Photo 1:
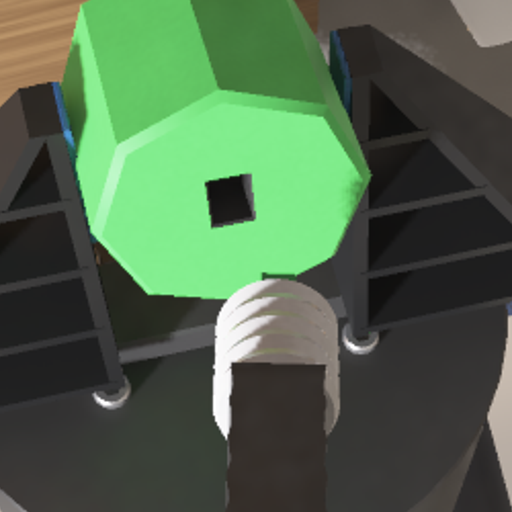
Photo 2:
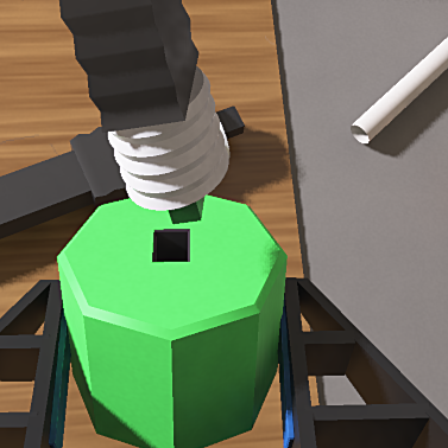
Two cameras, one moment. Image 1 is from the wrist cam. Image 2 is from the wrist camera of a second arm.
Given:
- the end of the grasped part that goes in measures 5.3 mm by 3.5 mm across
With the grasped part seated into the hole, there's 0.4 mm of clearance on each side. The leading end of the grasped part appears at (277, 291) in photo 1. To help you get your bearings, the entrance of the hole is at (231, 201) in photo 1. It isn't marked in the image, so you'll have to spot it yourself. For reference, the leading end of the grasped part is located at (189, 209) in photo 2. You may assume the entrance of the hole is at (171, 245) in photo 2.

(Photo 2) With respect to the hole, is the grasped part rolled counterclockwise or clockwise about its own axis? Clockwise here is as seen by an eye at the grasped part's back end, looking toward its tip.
clockwise

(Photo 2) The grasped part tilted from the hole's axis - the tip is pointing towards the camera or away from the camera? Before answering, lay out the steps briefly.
If it were straight, the grasped part would be seen about 52° from end-on
It's seen about 55° from end-on
Its back end leans 55 - 52 = 3° away from the camera, so its tip points towards the camera
Answer: towards

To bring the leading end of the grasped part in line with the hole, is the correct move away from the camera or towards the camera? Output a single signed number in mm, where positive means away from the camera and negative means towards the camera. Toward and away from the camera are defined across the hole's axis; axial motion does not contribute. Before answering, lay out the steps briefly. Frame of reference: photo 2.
Photo 2: tip at (189, 209), hole at (171, 245)
Photo 1: tip at (277, 291), hole at (231, 201)
Let g be the gap along the axis, d the offset away from photo 2's camera, and s the offset to the right in photo 2
s ≈ 2.3 mm
In photo 2 it looks 4.1 mm out along the axis: 0.76 g + 0.65 d - 0.01 s = 4.1
In photo 1 it looks 9.7 mm out along the axis: 0.69 g - 0.72 d + 0.07 s = 9.7
Solving: g = 9.2 mm, d = -4.4 mm
Answer: 4.4

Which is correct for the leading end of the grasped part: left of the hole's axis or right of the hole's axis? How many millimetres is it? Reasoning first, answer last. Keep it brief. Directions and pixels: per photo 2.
Tip at (189, 209), hole at (171, 245)
Gap along the axis ≈ 9.2 mm
Pushed straight in, it lands at (189, 267)
Its miss has a component of 18.2 px right
Scale that way ≈ 7.99 px/mm
Offset = 18.2 / 7.99 = 2.3 mm
Answer: 2.3 mm right

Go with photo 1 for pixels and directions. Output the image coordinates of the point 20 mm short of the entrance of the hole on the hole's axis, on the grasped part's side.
(275, 346)

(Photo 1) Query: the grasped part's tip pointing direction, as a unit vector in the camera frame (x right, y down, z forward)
[-0.04, -0.80, 0.60]

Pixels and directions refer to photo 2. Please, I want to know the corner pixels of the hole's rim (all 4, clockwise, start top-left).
(155, 230), (188, 230), (187, 260), (154, 260)

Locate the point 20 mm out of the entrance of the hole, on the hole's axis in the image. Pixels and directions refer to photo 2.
(168, 111)

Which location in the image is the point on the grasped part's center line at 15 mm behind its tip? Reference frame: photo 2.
(156, 99)

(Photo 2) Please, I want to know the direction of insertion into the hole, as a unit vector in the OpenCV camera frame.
[-0.05, 0.80, 0.60]

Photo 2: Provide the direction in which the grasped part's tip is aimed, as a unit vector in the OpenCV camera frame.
[0.19, 0.79, 0.58]

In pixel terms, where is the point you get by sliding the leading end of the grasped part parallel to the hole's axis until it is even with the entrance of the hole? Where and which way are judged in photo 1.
(257, 227)
